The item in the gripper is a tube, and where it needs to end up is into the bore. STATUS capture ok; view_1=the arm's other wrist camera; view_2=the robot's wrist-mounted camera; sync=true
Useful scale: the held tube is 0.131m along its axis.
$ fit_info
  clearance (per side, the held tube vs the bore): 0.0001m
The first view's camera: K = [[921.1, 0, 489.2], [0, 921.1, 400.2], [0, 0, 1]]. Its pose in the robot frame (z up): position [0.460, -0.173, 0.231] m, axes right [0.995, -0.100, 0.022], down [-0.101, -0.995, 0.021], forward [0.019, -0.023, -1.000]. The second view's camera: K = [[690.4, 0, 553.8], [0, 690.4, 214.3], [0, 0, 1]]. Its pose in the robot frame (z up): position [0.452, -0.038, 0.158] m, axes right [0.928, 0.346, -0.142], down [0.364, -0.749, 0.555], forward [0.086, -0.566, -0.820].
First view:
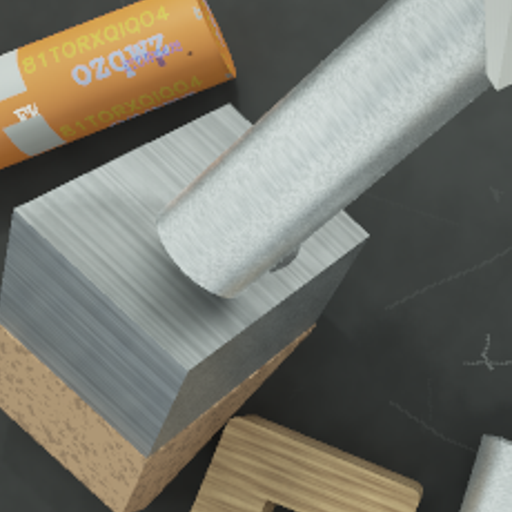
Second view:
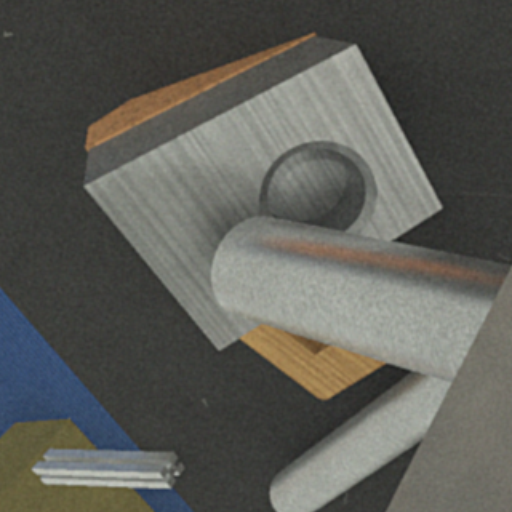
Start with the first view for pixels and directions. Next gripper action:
Tilt the tube's rear end 22° left and 21° closer to the camera, pivoting on its leading end. Move the tube 4.8 mm right and 17.5 mm farther from the camera. Then slide it straight in.
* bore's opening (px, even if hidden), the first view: (243, 223)
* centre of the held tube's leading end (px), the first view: (202, 252)
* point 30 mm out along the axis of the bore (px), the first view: (290, 119)
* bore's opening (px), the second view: (320, 197)
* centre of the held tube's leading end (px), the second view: (258, 266)
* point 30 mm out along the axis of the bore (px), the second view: (362, 238)
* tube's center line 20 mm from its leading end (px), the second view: (330, 285)
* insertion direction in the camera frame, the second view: [-0.52, -0.26, 0.81]
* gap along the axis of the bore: 7.2 mm
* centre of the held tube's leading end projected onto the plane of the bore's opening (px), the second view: (252, 255)
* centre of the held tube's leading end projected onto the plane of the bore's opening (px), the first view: (192, 275)
